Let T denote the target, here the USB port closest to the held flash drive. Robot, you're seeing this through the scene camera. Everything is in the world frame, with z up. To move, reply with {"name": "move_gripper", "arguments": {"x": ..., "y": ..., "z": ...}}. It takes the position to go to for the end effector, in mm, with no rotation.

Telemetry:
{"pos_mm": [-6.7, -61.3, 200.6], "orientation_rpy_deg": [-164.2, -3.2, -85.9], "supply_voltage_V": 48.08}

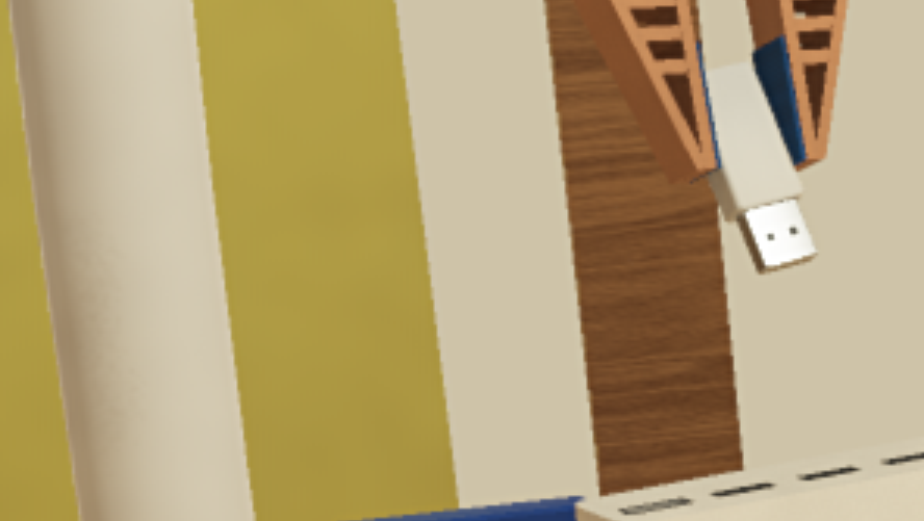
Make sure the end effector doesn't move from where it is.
{"name": "move_gripper", "arguments": {"x": -6.7, "y": -61.3, "z": 200.6}}
